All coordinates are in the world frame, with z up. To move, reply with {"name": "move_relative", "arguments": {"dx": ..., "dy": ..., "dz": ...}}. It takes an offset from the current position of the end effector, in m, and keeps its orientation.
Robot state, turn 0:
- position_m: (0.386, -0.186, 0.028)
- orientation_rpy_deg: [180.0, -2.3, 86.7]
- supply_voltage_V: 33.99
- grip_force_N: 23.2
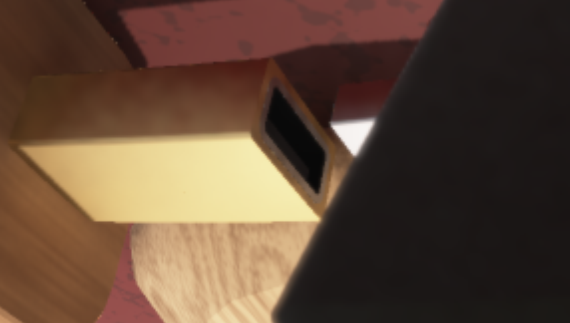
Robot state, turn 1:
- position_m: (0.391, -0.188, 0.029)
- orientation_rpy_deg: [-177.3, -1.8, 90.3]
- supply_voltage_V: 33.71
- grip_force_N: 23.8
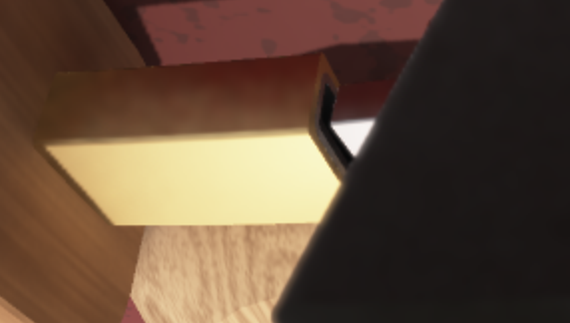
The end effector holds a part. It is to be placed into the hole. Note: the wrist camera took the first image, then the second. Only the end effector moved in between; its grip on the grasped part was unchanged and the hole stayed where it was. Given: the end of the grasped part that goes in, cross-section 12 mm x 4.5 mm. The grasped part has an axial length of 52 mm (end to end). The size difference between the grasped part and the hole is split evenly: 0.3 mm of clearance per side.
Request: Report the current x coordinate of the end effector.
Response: 0.391 m

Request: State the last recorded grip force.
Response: 23.8 N
